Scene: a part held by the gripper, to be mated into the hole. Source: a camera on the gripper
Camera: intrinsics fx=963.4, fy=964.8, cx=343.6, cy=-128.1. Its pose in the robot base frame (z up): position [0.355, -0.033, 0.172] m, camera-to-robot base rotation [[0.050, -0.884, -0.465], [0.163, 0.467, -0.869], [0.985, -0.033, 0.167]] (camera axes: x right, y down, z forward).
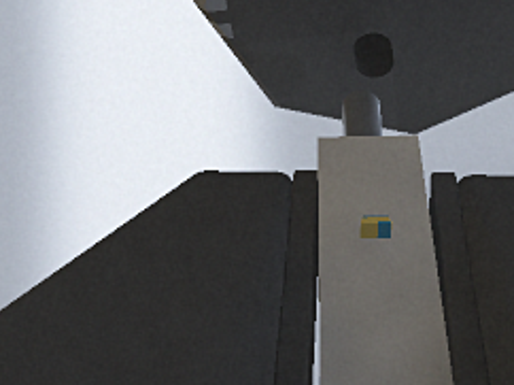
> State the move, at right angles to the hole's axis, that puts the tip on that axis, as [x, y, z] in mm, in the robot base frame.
[2.9, 0.2, 1.2]
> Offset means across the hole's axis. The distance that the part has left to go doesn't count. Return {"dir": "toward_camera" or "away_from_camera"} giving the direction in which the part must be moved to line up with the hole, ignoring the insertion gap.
{"dir": "toward_camera"}
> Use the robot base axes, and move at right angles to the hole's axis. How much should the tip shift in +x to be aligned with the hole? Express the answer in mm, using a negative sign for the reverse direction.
2.9
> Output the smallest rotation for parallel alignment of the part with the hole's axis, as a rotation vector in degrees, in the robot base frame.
[0, 0, 0]
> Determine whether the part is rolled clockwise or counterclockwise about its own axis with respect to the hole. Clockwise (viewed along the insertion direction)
clockwise
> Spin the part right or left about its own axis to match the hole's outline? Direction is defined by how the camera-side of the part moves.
left
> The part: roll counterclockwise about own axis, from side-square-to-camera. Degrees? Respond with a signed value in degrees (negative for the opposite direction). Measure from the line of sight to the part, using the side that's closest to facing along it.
-4
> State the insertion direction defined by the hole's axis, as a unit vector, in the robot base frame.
[0.00, -0.99, 0.13]
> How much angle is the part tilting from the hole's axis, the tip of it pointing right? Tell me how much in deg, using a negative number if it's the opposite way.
0
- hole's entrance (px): (373, 55)
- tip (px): (360, 110)
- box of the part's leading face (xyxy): [342, 89, 379, 131]
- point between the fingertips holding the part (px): (373, 219)
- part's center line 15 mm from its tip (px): (370, 252)
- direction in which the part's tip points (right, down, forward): [-0.03, -0.47, 0.88]
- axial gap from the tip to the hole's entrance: 3.9 mm
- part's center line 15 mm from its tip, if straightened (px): (370, 252)
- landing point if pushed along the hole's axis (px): (358, 80)
